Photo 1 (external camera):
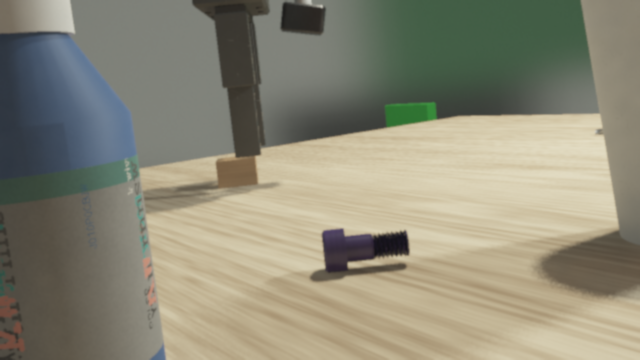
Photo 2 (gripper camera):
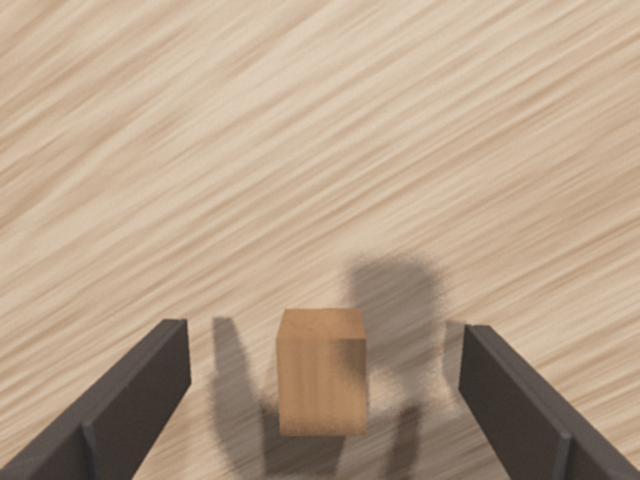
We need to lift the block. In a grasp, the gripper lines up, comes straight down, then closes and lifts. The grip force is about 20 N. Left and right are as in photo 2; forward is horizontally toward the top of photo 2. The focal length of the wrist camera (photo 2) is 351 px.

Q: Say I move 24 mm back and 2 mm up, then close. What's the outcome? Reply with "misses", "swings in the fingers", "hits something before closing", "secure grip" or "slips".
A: misses

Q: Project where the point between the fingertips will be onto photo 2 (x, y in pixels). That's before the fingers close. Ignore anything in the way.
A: (324, 431)

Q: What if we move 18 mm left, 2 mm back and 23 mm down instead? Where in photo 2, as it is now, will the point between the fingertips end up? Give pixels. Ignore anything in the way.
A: (274, 324)
